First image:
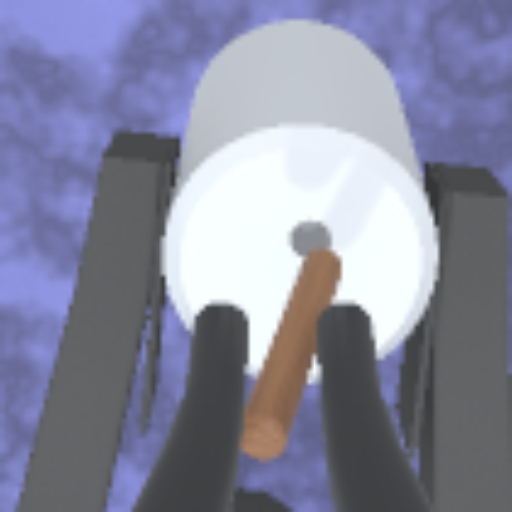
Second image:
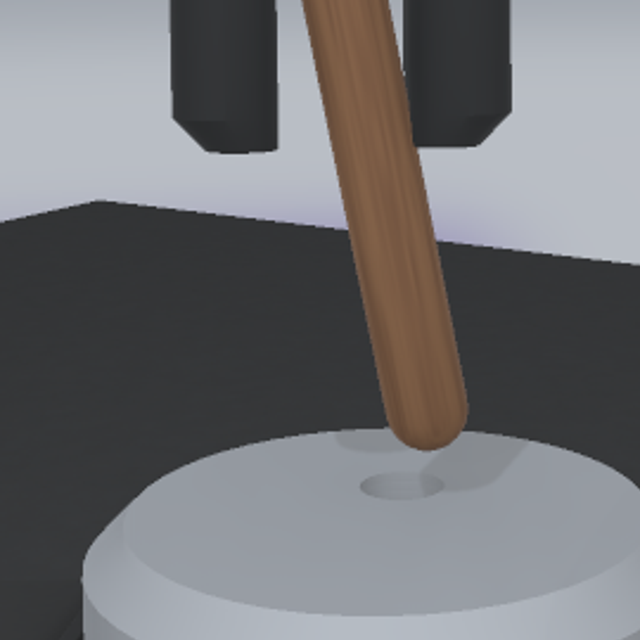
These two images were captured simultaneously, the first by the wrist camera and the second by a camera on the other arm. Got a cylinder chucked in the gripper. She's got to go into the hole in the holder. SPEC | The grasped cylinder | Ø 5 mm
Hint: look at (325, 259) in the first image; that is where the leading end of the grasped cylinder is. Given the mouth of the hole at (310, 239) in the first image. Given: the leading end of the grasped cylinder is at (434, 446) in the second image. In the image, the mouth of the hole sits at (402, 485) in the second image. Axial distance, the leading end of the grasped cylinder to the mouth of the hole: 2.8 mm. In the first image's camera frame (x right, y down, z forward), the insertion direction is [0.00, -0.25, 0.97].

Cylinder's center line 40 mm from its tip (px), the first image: (261, 436)
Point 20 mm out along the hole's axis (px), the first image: (313, 308)
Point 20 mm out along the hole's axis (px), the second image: (398, 165)
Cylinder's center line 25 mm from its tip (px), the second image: (354, 47)
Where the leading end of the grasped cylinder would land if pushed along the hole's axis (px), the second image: (435, 491)
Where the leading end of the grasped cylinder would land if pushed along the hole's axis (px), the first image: (324, 250)

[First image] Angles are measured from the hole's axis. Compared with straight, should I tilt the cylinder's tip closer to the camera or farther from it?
Farther from the camera.

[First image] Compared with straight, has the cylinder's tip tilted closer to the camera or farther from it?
Closer to the camera.

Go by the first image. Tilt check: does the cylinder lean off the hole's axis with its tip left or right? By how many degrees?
Right, 11 degrees

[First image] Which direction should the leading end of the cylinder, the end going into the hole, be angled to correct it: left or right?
left

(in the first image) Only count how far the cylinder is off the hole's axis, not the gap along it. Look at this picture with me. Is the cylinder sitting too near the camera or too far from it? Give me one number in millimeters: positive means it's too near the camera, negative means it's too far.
-2 mm

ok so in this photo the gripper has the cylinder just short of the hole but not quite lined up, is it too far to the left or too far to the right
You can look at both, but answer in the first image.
too far to the right

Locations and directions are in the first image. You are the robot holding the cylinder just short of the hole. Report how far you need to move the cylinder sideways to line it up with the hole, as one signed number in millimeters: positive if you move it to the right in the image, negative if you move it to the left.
-2 mm

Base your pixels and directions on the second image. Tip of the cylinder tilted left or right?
Right

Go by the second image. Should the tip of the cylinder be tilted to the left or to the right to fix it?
The tip should be tilted to the left.
